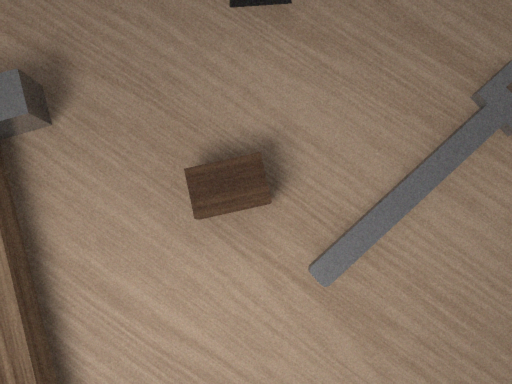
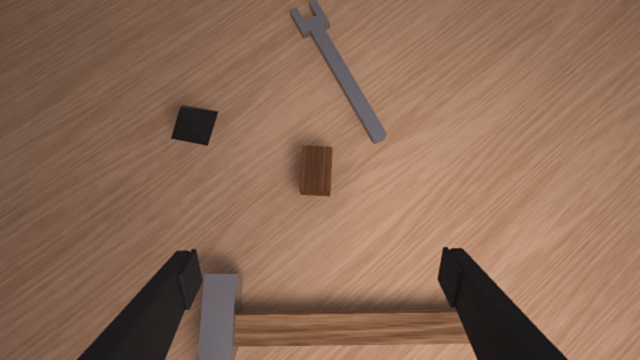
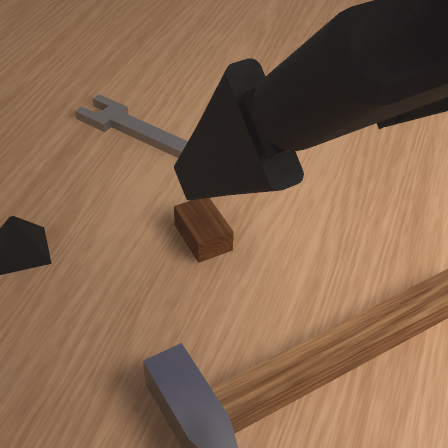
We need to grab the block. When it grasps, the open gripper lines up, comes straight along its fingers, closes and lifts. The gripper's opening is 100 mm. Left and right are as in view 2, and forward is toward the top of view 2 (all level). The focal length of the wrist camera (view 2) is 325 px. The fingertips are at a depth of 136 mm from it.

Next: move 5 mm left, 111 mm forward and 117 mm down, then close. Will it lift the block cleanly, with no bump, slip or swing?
No.

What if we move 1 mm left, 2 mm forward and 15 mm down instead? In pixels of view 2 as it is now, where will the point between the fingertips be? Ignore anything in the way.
(317, 260)

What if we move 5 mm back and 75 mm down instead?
(319, 273)

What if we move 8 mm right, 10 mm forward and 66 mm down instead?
(333, 249)

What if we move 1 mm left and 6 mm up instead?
(318, 263)
